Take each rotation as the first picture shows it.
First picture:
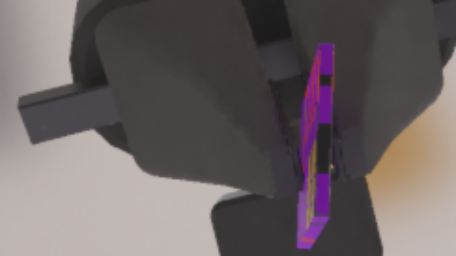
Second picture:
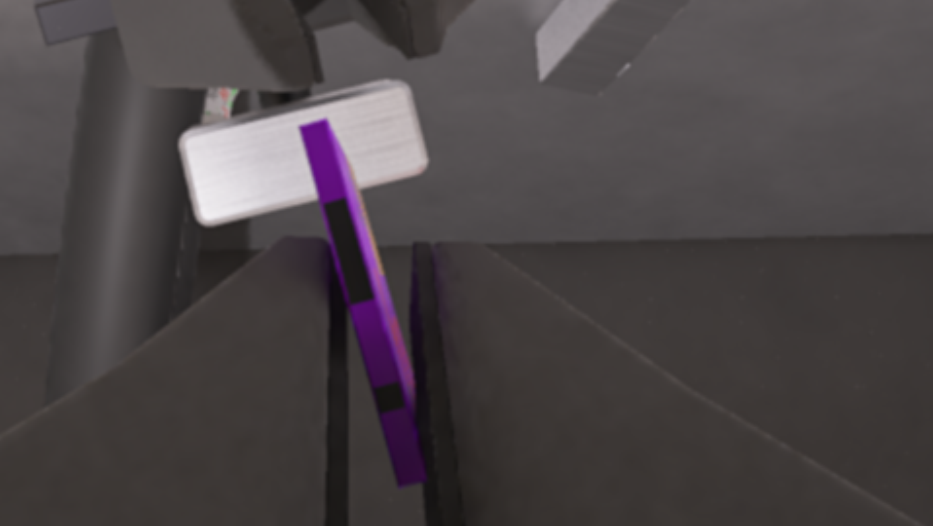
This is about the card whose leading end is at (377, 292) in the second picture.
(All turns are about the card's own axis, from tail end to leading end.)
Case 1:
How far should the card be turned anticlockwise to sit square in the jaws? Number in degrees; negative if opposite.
17
